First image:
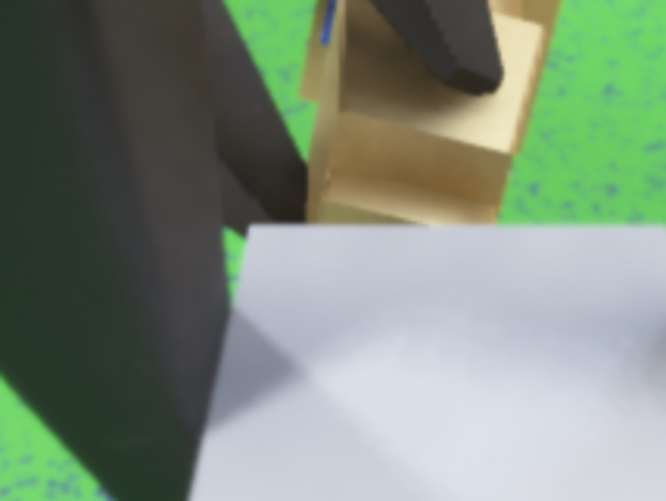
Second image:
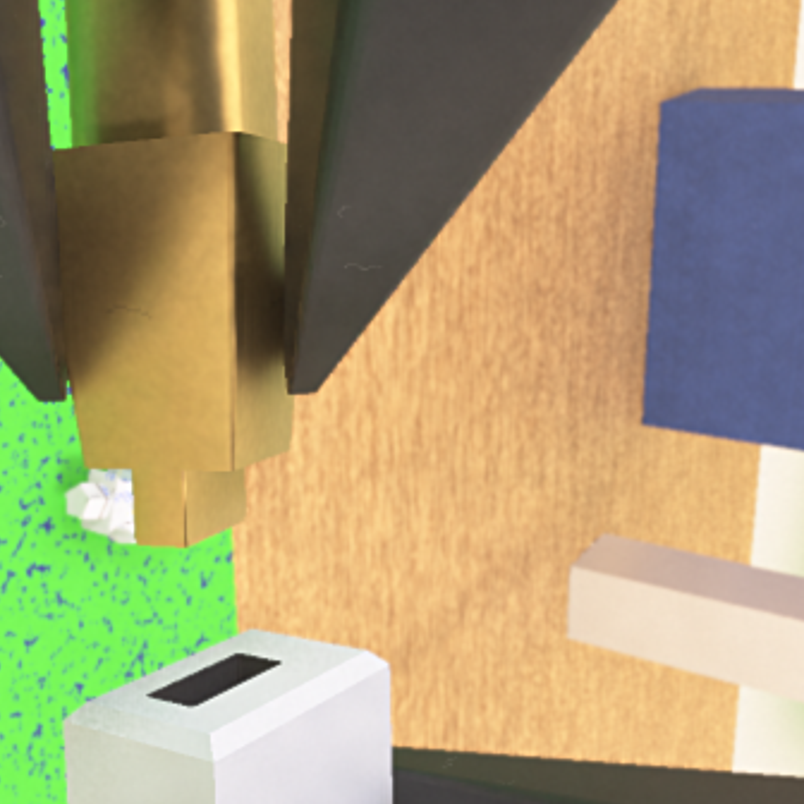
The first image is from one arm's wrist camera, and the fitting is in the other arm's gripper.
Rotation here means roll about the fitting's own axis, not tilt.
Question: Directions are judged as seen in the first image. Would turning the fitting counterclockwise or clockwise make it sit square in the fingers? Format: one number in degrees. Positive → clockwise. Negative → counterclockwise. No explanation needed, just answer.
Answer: 25
